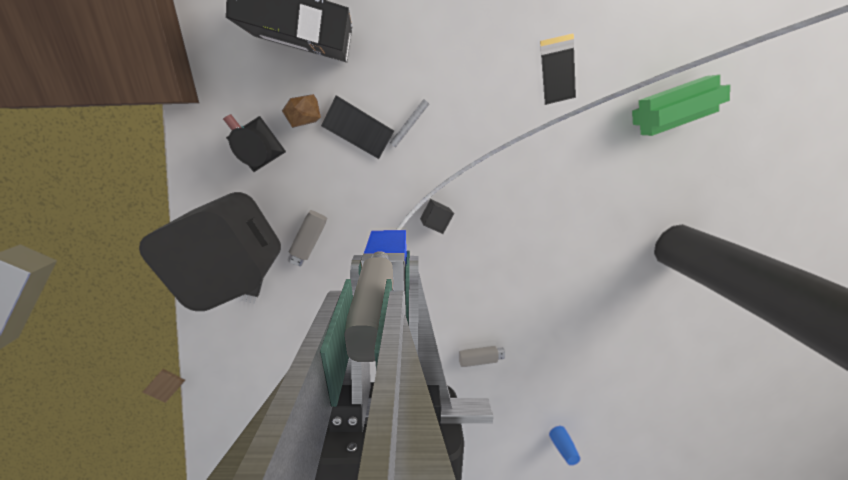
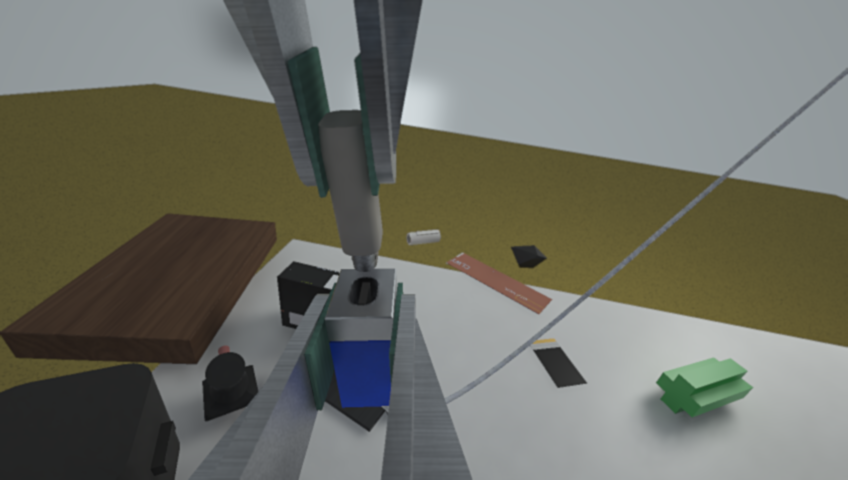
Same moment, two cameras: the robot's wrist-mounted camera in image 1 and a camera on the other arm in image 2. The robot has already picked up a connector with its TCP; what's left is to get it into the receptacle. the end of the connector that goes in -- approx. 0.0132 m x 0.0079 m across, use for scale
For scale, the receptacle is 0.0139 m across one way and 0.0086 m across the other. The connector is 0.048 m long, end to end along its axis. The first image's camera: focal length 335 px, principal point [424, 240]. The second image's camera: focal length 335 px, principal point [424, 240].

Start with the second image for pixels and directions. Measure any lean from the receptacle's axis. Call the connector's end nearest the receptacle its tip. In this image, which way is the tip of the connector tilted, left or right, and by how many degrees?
Right, 3 degrees
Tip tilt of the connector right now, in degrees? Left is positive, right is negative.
-3°
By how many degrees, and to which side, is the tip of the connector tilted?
3° to the right
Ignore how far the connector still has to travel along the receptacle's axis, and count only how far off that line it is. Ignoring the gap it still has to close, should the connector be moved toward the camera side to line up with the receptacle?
Yes
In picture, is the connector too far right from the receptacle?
Yes
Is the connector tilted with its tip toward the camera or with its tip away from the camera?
It's tilted 6° with its tip away from the camera.
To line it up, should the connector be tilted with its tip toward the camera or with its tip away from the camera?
Tilt it 6° with its tip toward the camera.
